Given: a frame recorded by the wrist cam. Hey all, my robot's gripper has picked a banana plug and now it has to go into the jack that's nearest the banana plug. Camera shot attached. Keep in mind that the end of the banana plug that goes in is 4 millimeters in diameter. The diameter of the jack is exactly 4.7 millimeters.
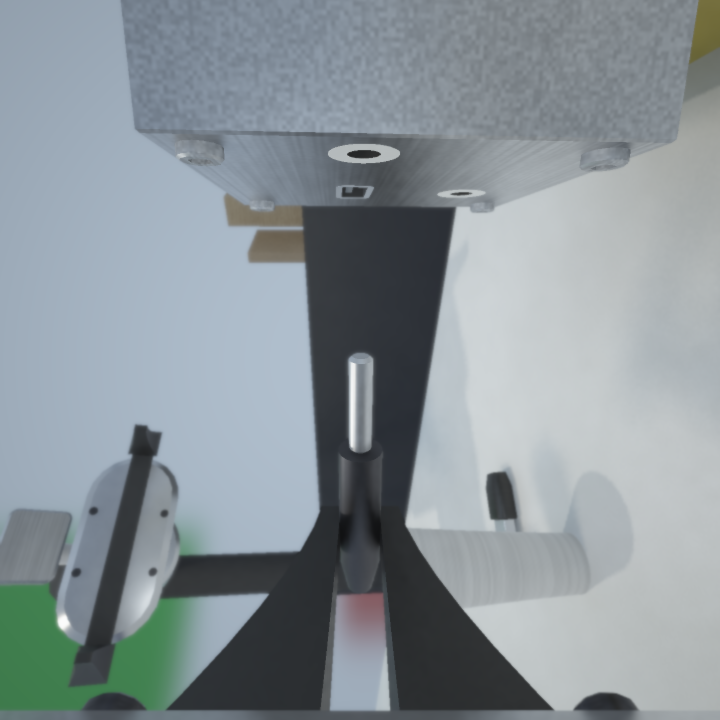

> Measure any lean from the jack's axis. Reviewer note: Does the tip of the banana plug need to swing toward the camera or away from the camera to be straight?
The tip needs to swing 9° away from the camera.

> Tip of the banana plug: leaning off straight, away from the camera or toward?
Toward

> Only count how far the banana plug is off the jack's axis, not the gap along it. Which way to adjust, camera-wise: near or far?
Near.
